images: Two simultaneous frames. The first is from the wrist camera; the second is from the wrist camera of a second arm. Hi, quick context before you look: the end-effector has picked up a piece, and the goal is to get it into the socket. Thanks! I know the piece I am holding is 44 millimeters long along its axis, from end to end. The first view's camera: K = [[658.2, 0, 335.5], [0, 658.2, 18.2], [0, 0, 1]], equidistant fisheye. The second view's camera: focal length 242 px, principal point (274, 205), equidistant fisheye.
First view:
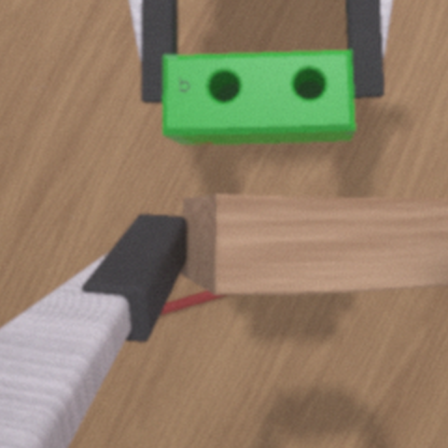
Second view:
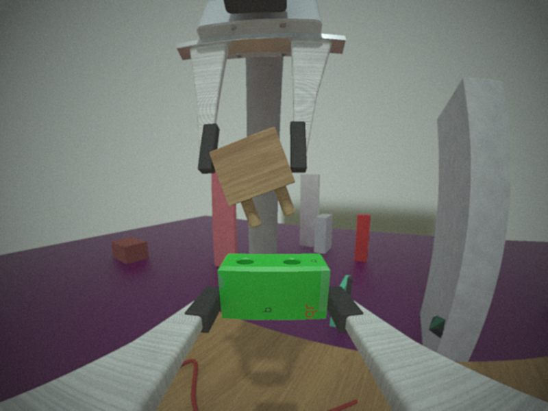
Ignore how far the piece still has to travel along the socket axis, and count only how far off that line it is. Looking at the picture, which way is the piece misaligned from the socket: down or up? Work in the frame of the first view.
Down
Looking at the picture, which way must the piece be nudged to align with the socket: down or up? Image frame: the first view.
Up
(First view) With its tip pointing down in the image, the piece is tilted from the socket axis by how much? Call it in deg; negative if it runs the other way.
+0.9
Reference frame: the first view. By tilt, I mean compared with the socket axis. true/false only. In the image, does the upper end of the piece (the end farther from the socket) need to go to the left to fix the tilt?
true
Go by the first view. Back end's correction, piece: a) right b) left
b
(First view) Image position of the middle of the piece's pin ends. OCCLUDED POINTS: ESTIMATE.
(258, 236)
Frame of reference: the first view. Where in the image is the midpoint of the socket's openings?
(266, 85)
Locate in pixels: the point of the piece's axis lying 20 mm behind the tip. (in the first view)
(289, 240)
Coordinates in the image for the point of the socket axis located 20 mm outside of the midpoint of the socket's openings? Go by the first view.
(258, 65)
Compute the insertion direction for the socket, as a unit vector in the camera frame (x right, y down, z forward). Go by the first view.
[-0.03, 0.29, 0.96]
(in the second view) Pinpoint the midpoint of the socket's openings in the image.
(268, 261)
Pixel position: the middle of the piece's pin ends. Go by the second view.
(272, 220)
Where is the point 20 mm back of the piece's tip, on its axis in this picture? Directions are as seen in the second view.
(259, 184)
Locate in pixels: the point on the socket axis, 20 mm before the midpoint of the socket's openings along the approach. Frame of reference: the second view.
(268, 212)
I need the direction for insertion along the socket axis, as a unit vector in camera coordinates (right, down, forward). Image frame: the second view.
[0.00, 0.99, 0.12]
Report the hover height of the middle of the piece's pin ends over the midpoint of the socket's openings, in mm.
10.9
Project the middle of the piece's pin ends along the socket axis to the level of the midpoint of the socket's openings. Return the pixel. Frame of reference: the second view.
(272, 240)
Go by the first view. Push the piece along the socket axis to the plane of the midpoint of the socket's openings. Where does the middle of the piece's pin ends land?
(262, 234)
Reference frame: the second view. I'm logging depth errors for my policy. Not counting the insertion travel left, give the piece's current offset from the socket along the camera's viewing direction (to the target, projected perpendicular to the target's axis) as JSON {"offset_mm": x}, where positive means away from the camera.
{"offset_mm": 32.7}
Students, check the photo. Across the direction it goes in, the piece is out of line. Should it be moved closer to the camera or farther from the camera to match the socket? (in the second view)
Closer
